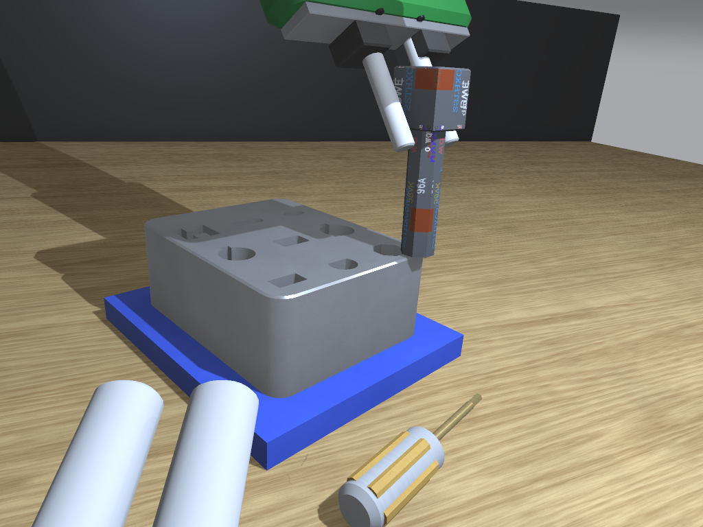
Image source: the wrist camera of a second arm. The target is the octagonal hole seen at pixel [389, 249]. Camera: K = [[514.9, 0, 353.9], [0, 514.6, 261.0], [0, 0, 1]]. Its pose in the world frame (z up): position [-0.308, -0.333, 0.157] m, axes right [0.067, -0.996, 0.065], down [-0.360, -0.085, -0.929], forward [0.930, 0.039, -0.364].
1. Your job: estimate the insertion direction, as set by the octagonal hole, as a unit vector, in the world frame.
[0.00, 0.00, -1.00]

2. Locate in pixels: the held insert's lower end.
(417, 252)

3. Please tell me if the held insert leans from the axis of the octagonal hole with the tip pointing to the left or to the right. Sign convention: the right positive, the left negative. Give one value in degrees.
+2

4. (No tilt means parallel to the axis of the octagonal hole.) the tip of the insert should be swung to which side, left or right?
left

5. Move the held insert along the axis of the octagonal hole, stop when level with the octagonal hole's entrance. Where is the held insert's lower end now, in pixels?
(416, 254)

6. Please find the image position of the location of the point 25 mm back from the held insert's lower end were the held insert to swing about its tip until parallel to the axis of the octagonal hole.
(421, 211)

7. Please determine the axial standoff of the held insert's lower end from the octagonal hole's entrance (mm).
1.4 mm

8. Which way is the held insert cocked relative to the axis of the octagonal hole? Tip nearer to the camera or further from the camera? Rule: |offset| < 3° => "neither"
neither

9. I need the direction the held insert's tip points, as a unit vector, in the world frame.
[-0.03, -0.03, -1.00]

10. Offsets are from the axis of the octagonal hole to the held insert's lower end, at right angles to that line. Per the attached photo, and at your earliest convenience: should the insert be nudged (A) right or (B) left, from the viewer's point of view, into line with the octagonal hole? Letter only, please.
B

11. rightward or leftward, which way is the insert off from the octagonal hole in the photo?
rightward

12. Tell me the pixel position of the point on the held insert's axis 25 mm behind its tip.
(420, 211)

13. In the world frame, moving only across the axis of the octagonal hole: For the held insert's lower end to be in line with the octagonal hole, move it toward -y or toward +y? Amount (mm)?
+y, 16.7 mm

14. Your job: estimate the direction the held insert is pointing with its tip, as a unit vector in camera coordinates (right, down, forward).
[-0.04, 0.94, 0.34]
